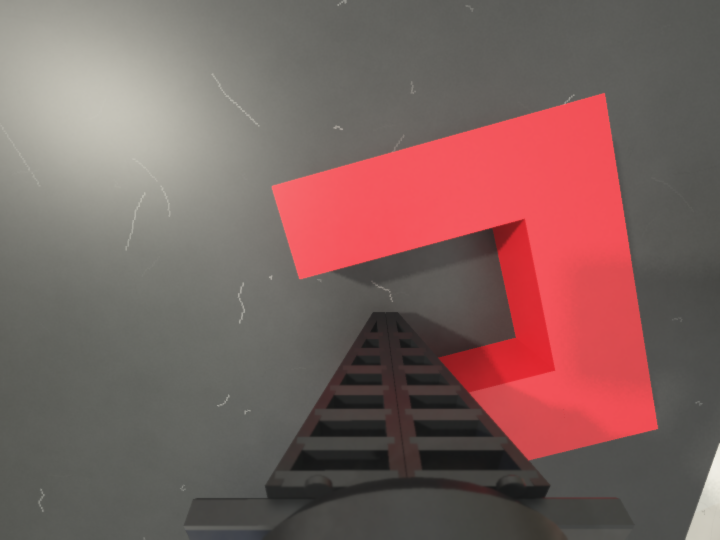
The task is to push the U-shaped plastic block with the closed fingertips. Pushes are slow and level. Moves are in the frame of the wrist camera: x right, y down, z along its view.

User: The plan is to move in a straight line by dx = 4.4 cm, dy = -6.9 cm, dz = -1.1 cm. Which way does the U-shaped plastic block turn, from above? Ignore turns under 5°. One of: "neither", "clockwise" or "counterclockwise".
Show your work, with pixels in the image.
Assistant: The push goes from [385, 317] to [515, 119].
In the image, it goes mostly up.
The center of mass is at [481, 296]. Projected to the push's height, it's at [477, 293].
The push's line passes left of the center of mass.
Pushing up, left of the center of mass, turns it clockwise.
Answer: clockwise

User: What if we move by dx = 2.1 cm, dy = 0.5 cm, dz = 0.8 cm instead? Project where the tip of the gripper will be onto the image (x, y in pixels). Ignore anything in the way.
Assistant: [437, 326]

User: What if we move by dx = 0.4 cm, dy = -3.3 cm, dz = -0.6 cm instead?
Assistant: [398, 226]
